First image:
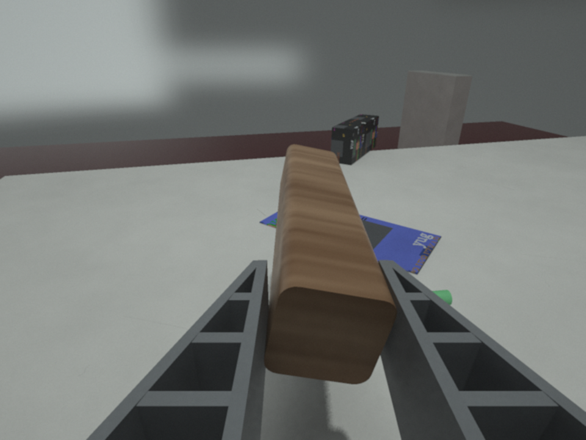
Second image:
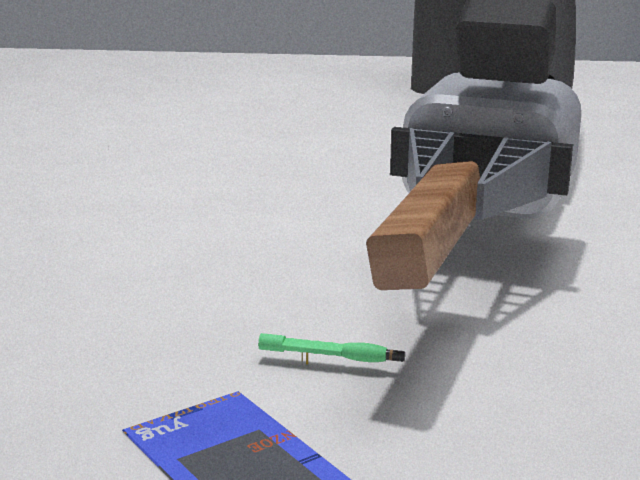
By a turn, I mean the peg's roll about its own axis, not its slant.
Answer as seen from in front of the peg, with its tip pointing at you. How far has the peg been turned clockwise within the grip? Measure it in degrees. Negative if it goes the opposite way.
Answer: -11

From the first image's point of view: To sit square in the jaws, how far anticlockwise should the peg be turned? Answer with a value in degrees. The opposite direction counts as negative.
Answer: 11

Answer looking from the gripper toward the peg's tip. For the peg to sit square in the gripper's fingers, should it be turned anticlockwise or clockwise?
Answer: anticlockwise

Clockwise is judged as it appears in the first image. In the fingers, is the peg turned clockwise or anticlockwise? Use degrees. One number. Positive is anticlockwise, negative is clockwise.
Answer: -11
